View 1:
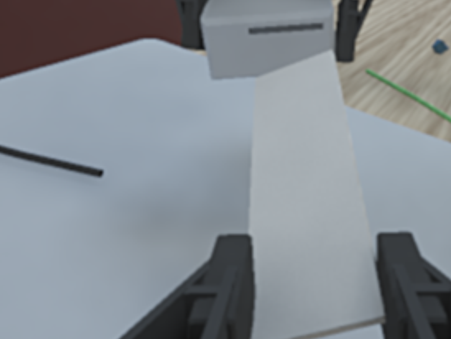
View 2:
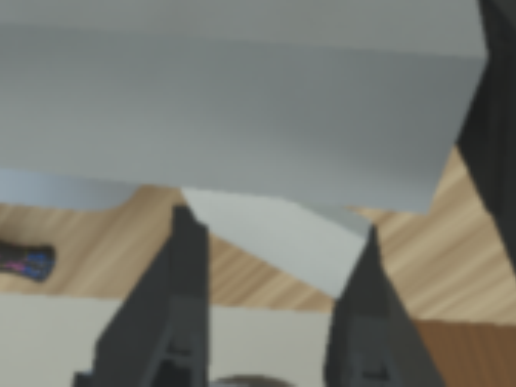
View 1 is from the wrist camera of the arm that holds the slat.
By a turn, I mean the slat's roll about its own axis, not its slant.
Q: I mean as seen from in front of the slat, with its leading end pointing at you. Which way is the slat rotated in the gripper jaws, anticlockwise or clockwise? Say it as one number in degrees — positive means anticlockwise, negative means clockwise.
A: -20

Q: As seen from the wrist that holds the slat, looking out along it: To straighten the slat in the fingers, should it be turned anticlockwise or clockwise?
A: clockwise
